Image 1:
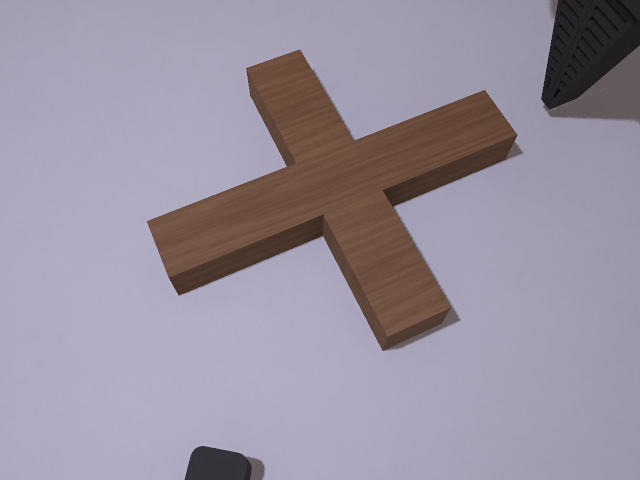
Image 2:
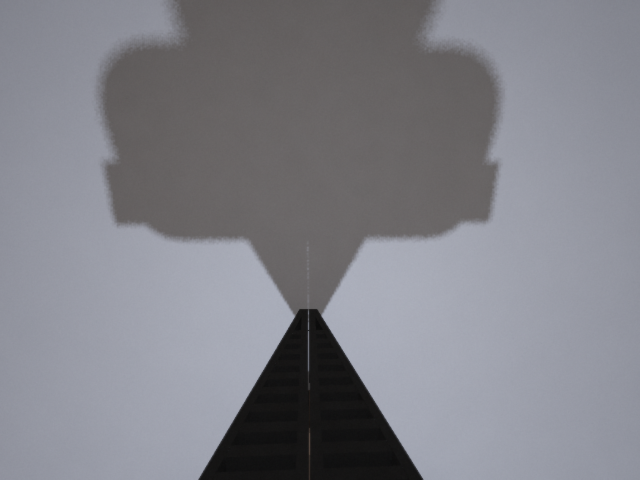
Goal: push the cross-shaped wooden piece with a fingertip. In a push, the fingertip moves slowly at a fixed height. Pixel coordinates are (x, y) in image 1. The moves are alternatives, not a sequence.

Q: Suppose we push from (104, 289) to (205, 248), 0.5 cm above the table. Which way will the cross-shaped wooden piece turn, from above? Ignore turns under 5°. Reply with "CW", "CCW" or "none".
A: none

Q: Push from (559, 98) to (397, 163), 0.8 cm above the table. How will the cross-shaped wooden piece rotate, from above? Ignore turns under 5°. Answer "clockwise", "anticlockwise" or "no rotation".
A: no rotation

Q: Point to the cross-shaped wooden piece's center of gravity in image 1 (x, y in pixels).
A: (338, 188)

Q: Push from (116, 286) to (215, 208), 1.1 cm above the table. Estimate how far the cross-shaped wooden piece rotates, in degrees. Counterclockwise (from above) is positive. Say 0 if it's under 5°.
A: -8

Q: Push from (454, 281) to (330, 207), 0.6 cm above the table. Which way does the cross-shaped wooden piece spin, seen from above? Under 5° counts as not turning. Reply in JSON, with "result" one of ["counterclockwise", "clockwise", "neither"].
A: {"result": "clockwise"}

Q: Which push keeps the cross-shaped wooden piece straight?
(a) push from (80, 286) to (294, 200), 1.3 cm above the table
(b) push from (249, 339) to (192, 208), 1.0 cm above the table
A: (a)

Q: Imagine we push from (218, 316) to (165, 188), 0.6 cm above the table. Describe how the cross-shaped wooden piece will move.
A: It slides, and turns clockwise by about 30° (seen from above).

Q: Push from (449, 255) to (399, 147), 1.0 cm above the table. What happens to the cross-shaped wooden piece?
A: It slides, and turns counterclockwise by about 20° (seen from above).

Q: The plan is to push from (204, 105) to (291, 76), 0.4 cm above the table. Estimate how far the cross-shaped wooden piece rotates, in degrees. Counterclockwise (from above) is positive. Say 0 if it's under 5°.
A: -18

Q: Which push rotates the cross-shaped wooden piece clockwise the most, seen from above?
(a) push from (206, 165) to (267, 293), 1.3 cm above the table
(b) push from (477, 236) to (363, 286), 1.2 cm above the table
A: (b)
